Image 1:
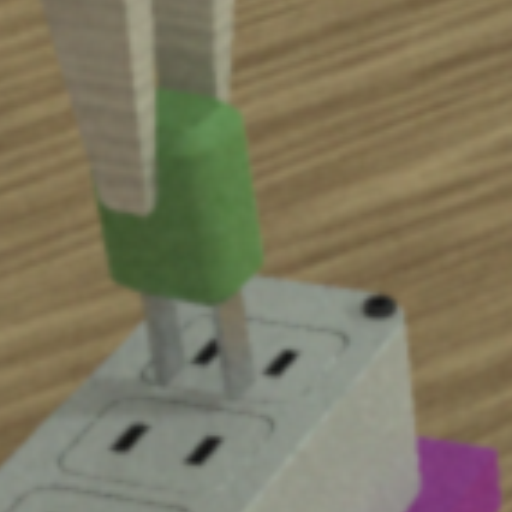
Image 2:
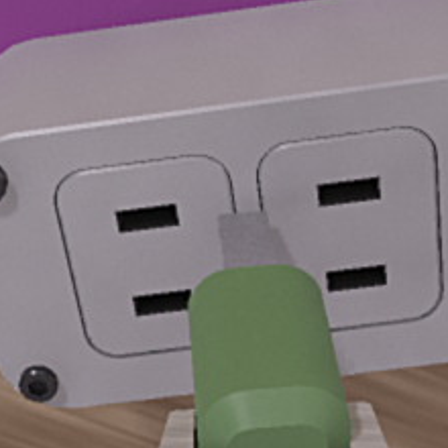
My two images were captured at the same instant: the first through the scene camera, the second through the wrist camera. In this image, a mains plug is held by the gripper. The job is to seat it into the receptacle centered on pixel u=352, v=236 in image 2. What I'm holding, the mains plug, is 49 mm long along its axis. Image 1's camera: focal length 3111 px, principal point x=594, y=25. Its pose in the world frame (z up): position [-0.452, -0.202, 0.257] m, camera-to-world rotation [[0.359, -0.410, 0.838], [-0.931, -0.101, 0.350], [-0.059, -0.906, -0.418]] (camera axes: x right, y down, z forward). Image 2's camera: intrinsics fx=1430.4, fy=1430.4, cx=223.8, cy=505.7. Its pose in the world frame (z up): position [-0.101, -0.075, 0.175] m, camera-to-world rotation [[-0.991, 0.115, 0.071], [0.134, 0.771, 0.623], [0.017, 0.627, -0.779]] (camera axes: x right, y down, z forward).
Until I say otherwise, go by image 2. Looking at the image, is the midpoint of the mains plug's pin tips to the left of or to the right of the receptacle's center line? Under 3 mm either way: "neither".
Left

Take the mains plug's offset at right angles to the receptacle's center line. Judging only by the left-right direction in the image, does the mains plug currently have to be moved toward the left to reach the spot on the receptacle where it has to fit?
No

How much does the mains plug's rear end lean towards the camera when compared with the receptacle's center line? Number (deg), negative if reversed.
0

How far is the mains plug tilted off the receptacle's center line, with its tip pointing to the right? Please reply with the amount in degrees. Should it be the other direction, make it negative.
-3

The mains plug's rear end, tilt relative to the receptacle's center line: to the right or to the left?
Right

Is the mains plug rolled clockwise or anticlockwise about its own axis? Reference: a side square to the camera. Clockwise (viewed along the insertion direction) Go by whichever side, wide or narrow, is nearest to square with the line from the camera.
Clockwise

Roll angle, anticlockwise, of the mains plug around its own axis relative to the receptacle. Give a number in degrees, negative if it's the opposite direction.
-5
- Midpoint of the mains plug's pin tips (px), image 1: x=206, y=385
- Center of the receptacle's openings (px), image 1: x=166, y=444
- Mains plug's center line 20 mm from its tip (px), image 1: x=188, y=275
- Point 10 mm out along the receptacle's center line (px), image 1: x=158, y=387
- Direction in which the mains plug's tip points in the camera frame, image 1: [0.08, 0.89, 0.45]
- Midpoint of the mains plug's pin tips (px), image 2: x=244, y=260
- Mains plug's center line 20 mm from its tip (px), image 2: x=256, y=343
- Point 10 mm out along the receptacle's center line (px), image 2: x=359, y=274
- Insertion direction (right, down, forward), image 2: [-0.02, -0.63, 0.78]
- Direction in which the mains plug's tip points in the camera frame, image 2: [-0.06, -0.63, 0.78]
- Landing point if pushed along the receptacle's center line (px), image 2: x=244, y=254
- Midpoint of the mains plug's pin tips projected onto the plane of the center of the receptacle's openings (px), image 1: x=207, y=395

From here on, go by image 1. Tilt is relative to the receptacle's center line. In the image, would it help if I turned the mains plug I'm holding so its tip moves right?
No

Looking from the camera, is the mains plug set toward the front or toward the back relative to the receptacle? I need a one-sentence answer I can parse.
It is set toward the back.
